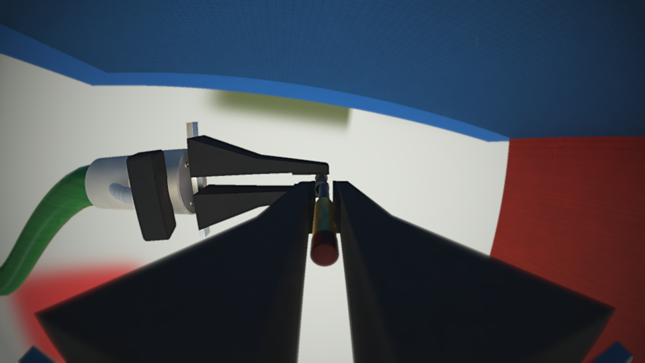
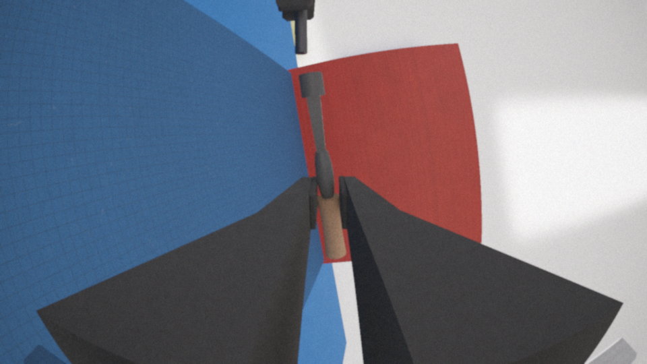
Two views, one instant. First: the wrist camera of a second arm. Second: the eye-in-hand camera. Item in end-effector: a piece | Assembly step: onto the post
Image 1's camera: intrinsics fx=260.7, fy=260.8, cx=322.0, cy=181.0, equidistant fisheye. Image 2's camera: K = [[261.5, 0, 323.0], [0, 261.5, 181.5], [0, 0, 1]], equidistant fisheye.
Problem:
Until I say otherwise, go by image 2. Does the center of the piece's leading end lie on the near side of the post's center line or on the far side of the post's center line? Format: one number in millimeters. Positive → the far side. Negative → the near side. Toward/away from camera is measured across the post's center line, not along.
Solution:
-2
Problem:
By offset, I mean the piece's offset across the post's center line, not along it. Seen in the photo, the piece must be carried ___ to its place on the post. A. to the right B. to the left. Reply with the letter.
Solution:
B
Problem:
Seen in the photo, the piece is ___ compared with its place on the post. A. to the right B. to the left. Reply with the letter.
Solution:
A
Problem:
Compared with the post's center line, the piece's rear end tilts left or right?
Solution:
Right
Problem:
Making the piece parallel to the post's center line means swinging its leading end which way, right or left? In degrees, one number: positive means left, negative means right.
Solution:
-7
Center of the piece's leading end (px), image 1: (320, 189)
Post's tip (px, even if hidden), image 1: (323, 187)
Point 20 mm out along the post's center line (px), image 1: (323, 179)
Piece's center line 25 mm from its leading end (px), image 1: (321, 183)
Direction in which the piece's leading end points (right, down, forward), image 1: [0.00, 0.13, -0.99]
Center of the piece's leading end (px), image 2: (310, 73)
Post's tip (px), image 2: (301, 53)
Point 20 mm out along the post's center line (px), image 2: (302, 97)
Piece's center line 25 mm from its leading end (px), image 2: (318, 129)
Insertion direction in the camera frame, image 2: [-0.02, -0.96, -0.29]
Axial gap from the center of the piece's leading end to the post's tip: 10 mm
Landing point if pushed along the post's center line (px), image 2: (309, 52)
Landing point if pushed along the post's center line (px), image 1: (320, 194)
